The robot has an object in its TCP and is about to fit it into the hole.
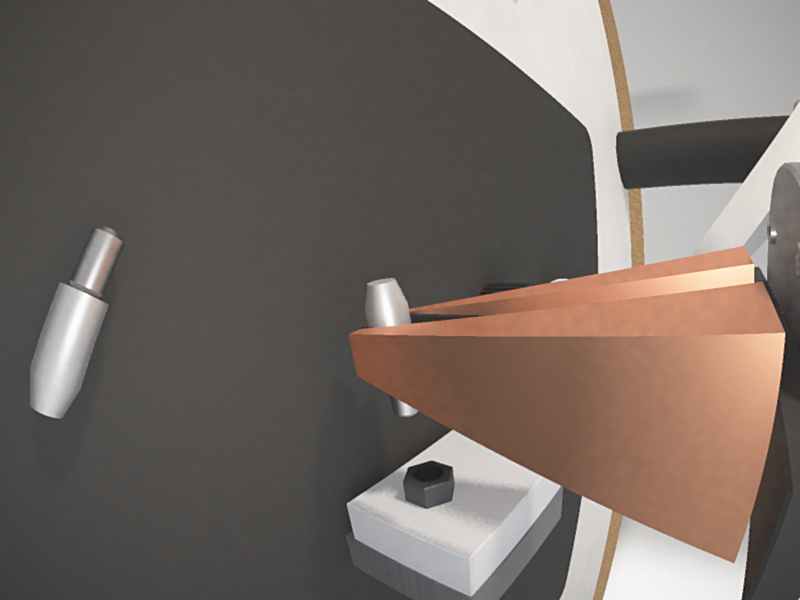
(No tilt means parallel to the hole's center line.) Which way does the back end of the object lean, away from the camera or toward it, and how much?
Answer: Toward the camera, 1.8 degrees.
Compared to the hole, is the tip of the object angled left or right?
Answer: Right.
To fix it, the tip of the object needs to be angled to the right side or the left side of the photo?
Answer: It needs to be angled to the left side.
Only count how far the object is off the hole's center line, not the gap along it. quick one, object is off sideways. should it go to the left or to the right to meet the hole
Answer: to the right
